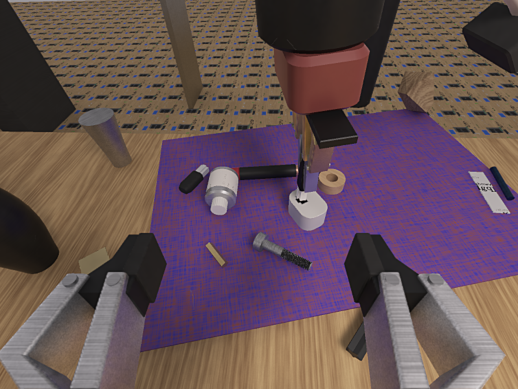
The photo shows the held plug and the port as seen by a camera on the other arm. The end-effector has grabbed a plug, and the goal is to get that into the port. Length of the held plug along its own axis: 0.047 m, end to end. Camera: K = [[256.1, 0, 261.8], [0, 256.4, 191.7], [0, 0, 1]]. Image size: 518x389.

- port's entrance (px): [301, 198]
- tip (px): [301, 196]
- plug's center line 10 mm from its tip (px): [302, 190]
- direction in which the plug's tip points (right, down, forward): [-0.03, 0.73, 0.69]
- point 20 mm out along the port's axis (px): [303, 186]
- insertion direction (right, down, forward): [0.03, 0.67, 0.74]
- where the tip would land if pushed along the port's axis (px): [301, 198]
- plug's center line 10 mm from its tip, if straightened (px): [302, 190]

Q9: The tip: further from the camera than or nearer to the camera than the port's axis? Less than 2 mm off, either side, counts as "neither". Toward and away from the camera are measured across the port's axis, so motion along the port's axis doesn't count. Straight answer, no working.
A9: neither

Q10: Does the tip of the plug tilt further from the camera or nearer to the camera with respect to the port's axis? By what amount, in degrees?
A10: Hard to tell from this view: somewhere between 25.0 deg nearer and 4.0 deg further. A closer look or another angle would help.

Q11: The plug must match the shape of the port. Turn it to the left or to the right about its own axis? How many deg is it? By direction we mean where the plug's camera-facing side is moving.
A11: Hard to tell from this view: probably between 4.0 deg right and 34.0 deg right. A closer look or another angle would help.
